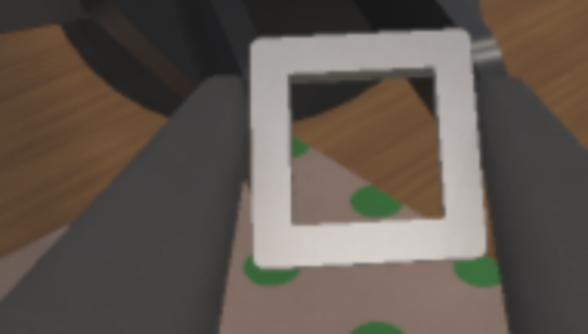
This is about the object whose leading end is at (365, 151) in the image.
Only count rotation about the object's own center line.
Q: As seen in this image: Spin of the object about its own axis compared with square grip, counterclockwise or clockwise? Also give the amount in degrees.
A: 3 degrees counterclockwise

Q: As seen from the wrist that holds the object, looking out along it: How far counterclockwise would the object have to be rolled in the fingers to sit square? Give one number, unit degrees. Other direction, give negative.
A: -3

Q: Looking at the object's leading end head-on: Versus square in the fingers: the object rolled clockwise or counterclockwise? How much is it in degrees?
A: 3 degrees clockwise
